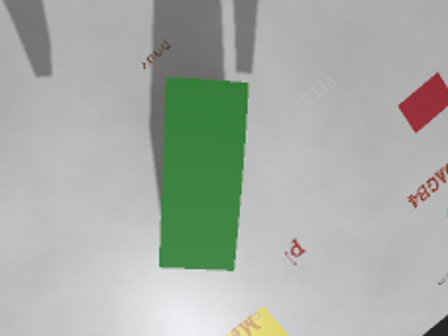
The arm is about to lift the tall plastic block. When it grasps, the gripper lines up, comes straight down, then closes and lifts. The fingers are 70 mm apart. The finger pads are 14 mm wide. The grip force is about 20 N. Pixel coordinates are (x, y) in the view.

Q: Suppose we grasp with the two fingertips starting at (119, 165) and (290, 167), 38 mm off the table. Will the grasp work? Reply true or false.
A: true
